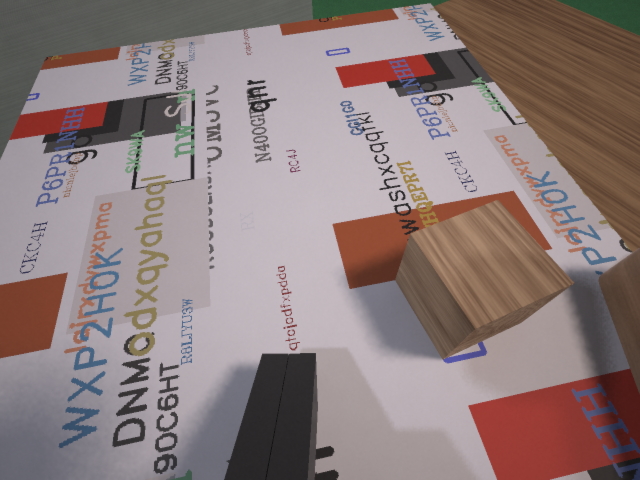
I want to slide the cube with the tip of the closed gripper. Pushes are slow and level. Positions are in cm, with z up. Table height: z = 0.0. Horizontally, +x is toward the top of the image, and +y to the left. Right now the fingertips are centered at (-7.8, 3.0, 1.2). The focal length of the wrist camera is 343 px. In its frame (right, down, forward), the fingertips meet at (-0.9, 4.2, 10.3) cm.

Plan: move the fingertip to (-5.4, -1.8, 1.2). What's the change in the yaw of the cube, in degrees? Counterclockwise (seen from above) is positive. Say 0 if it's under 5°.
0

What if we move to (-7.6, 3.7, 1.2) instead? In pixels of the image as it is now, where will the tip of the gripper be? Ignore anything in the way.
(268, 373)
